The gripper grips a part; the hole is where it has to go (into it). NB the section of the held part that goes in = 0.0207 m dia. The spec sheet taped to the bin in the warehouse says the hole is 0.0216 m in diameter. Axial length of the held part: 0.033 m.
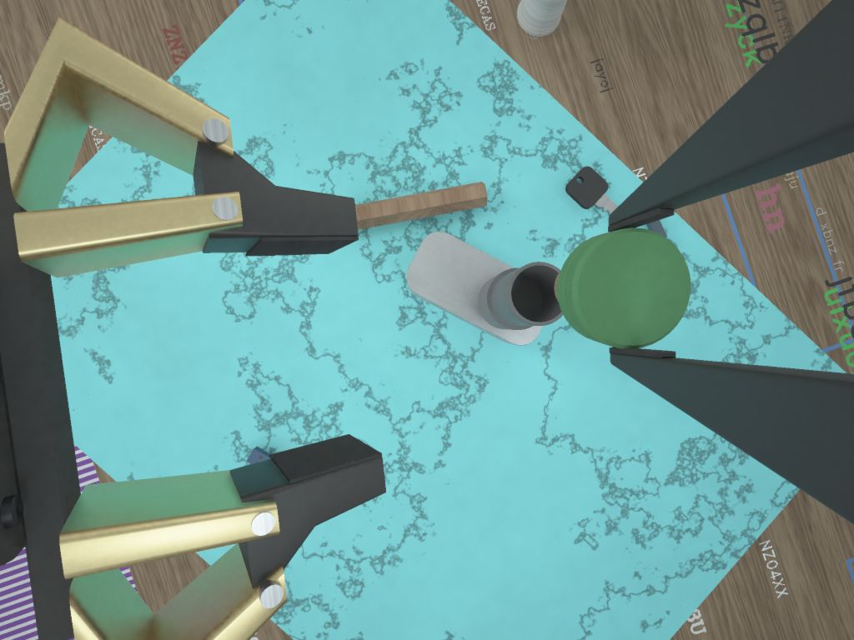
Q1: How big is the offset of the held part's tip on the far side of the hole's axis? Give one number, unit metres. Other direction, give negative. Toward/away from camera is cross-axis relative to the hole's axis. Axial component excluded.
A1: +0.0041

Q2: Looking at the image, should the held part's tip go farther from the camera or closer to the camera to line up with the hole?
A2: closer

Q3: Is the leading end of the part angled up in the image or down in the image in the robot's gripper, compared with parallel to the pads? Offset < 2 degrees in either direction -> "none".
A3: up

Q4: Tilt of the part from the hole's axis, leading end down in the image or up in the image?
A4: up

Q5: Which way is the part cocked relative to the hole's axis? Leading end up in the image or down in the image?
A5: up

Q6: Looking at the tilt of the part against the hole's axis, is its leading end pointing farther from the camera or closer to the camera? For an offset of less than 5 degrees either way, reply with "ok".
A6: ok

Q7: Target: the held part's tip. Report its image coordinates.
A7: (579, 287)

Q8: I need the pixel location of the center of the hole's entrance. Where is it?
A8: (539, 293)

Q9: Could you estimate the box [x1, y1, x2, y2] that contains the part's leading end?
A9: [554, 261, 604, 312]

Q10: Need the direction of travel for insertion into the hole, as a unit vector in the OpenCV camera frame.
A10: [-0.04, 0.01, 1.00]

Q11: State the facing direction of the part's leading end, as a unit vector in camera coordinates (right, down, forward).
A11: [-0.04, -0.09, 1.00]

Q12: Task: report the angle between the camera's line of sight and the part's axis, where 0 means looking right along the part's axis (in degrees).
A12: 22 degrees

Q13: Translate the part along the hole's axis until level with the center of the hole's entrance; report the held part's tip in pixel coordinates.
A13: (550, 293)
